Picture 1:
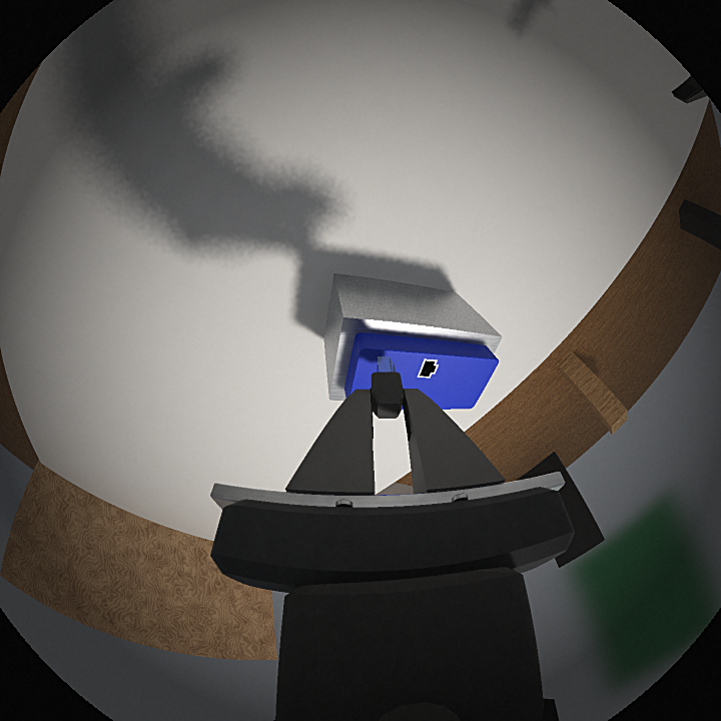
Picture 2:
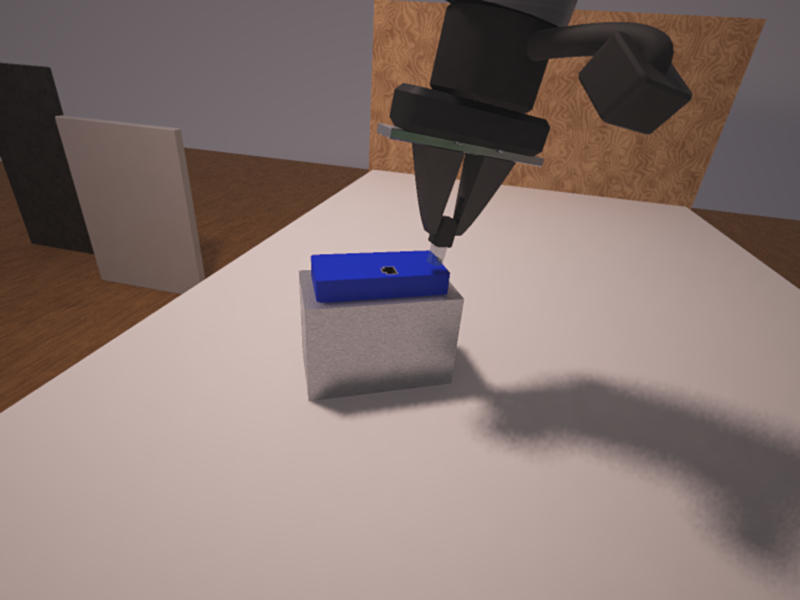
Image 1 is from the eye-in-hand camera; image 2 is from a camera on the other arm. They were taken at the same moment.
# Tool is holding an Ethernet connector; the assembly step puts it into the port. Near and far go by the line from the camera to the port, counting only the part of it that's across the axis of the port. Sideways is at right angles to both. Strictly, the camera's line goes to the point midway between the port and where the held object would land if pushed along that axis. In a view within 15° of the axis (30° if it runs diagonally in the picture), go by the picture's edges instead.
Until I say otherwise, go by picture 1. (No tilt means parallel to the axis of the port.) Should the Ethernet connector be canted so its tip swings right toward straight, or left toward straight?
Left
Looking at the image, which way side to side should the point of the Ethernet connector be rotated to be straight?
Left
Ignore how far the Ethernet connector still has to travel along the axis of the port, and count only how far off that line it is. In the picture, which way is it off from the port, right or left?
left
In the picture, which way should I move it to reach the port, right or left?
right
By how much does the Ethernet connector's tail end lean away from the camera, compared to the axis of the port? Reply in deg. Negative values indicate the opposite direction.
-5
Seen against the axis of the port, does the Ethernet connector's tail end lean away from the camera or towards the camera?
towards
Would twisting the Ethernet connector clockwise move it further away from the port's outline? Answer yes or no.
No
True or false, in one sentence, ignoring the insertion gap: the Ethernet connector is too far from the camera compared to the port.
False, it is not too far from the camera.
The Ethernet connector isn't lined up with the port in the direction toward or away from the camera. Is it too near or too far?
Too near
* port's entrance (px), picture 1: x=427, y=368
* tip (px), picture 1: x=383, y=365
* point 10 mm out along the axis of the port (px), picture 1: x=432, y=379
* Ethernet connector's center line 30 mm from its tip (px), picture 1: x=387, y=403
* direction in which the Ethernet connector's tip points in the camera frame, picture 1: [0.00, -0.58, 0.82]
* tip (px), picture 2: x=434, y=262
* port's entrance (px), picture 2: x=390, y=270
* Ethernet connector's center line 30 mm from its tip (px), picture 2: x=445, y=224
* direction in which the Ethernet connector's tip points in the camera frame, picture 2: [-0.22, 0.88, 0.42]
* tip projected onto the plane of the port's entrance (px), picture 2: x=433, y=271
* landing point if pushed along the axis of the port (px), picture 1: x=380, y=357
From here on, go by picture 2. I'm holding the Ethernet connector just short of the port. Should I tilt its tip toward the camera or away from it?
Away from the camera.
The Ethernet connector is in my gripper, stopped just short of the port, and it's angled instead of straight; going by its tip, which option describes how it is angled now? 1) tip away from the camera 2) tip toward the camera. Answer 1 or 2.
2
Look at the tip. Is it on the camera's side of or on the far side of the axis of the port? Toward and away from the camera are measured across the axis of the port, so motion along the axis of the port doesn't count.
far side
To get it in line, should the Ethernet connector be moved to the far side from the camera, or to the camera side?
To the camera side, 4.5 mm.
